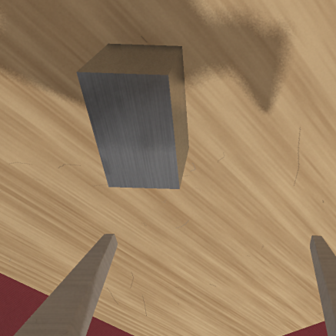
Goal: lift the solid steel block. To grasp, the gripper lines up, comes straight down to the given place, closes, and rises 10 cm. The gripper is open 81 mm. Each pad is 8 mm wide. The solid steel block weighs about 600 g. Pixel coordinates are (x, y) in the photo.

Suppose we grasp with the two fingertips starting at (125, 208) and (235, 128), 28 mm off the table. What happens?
It slips out as the fingers close.
